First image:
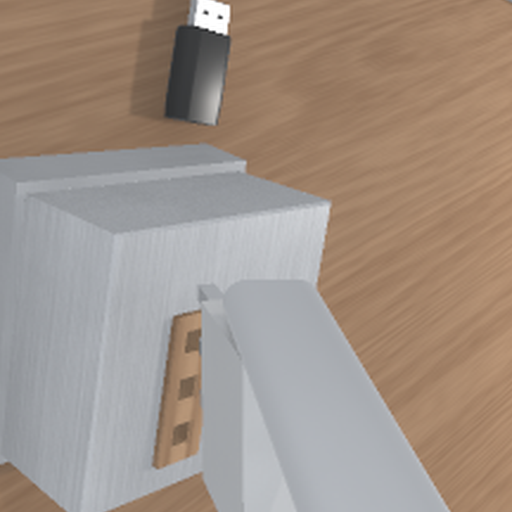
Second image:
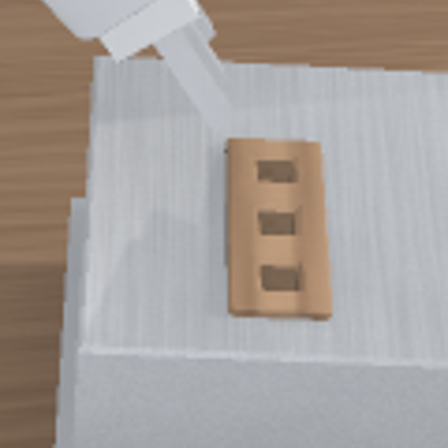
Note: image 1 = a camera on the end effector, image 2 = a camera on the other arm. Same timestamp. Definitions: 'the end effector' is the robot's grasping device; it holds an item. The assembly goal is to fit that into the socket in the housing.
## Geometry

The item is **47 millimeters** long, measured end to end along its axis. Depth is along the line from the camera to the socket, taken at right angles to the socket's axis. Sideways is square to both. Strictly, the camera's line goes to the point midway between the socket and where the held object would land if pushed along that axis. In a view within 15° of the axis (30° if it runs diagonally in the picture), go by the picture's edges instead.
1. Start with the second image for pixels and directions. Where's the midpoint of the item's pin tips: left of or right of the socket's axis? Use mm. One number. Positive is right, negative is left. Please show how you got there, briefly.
Leading end at x=213, y=77, socket at x=277, y=219
Gap along the axis ≈ 11.5 mm
Pushed straight in, it lands at x=208, y=138
Its miss has a component of 76.0 px left
Scale that way ≈ 6.78 px/mm
Offset = 76.0 / 6.78 = 11.2 mm
Answer: -11.2
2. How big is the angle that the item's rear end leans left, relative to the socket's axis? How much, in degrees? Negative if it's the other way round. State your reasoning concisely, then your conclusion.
Leading end at x=213, y=77
10 mm back along its center line: x=180, y=27
If it were straight, that would be at x=217, y=21
The difference has a component of 37.1 px left
At about 6.91 px/mm, that's 37.1 / 6.91 = 5.4 mm
Its rear end leans asin(5.4 / 10) = 33° that way, so its leading end points right
Answer: +33
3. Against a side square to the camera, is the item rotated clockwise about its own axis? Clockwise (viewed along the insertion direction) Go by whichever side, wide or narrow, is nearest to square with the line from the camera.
yes
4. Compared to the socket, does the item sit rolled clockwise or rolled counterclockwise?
counterclockwise
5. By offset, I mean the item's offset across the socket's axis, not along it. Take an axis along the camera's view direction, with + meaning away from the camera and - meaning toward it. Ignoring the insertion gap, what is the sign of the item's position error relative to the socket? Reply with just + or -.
+
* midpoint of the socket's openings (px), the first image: x=188, y=389
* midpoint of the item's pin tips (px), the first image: x=207, y=345
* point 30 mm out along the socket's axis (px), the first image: x=292, y=451
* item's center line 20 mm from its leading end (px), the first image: x=234, y=388
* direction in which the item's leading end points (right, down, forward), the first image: [-0.11, -0.20, 0.97]
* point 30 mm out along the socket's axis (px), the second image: x=295, y=51
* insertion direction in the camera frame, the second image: [-0.08, 0.78, 0.63]
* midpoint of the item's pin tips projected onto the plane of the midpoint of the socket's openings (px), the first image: x=169, y=324
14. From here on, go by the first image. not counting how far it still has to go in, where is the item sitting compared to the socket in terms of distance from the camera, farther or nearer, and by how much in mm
nearer, 17.9 mm
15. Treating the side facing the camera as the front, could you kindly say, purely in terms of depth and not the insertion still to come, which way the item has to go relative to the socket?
Toward the back
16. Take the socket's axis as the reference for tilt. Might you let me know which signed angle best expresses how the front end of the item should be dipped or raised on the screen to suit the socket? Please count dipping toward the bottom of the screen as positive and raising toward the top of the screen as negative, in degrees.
+15°
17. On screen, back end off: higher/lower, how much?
Lower, 15°
